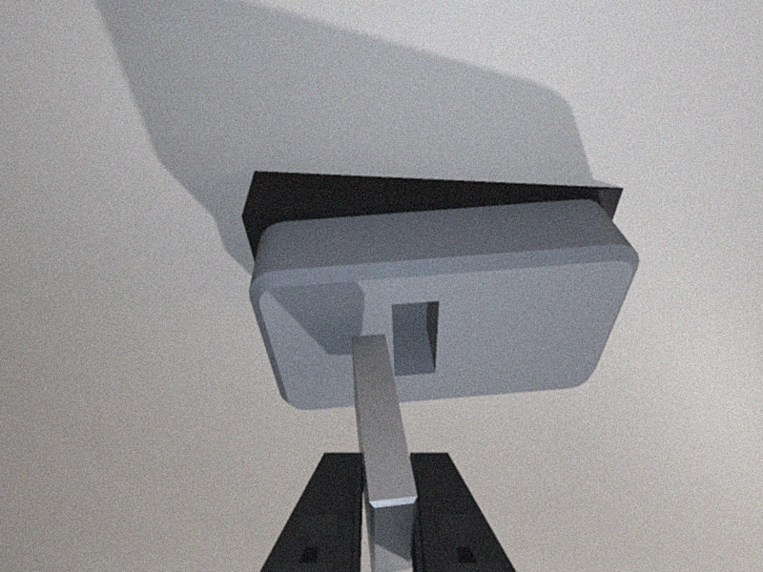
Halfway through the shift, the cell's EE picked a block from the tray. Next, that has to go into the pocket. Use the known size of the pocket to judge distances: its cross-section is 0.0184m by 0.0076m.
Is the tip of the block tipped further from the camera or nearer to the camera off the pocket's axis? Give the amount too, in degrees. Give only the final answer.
6 deg further
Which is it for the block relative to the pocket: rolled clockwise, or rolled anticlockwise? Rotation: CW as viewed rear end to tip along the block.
clockwise
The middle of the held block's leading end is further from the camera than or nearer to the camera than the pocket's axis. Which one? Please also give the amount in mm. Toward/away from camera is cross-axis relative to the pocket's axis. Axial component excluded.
0.2 mm further
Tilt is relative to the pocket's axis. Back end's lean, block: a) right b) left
a
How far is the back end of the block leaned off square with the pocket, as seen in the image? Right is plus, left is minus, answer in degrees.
4°
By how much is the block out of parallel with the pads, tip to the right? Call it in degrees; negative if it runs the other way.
-7
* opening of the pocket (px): [415, 341]
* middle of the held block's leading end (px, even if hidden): [368, 370]
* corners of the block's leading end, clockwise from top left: [354, 336], [381, 334], [381, 400], [357, 402]
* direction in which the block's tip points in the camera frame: [-0.12, -0.57, 0.82]
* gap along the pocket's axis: 4.9 mm
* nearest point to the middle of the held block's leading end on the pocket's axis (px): [418, 364]
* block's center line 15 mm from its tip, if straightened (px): [373, 455]
